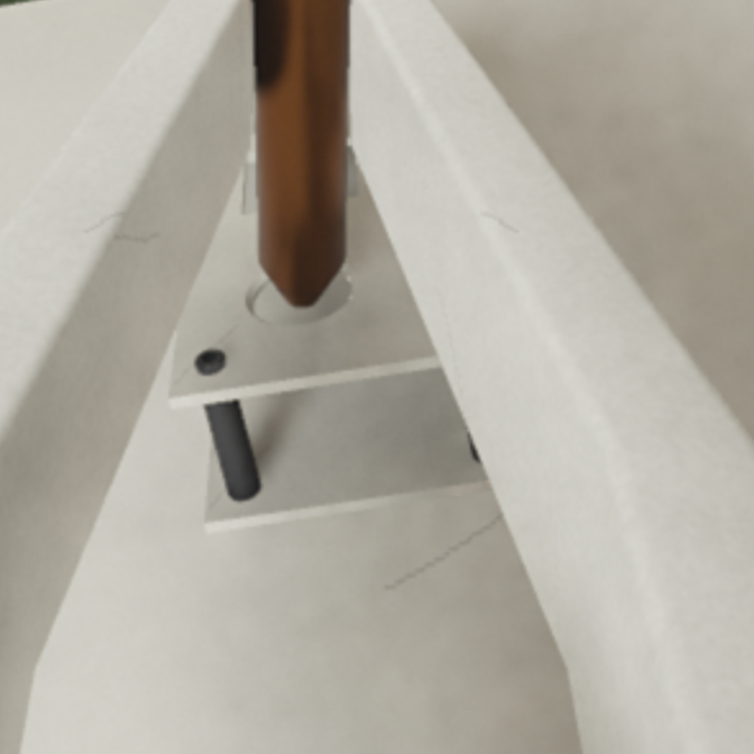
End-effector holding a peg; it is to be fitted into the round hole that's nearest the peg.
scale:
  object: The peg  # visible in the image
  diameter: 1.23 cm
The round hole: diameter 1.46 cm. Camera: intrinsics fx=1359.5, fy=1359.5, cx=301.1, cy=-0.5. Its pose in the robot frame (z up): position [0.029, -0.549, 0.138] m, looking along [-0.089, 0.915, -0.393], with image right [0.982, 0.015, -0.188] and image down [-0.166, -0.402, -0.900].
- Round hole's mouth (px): (301, 289)
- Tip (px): (301, 296)
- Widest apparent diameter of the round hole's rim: 102 px
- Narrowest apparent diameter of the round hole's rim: 59 px
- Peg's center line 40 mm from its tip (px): (301, 55)
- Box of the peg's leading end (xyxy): [284, 284, 319, 308]
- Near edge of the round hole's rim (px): (307, 319)
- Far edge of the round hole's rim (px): (294, 261)
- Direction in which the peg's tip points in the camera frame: [0.00, 0.87, 0.48]
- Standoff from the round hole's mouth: 0.7 mm
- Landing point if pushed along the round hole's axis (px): (302, 300)
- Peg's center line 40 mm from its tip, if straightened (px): (243, 46)
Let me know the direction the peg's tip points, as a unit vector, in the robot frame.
[-0.19, 0.09, -0.98]
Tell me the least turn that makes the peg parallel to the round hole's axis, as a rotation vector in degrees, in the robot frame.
[-5, -11, 0]
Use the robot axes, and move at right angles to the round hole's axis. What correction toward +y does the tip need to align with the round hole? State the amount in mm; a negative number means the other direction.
2.6
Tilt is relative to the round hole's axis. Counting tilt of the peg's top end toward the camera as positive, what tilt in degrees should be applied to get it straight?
-7°
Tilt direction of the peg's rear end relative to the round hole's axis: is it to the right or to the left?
Right
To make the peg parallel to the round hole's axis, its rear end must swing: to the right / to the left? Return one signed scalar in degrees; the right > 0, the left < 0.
-10
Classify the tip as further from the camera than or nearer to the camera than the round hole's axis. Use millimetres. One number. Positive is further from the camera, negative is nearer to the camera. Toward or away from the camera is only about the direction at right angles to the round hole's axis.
-2.6
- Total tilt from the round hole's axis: 12 degrees
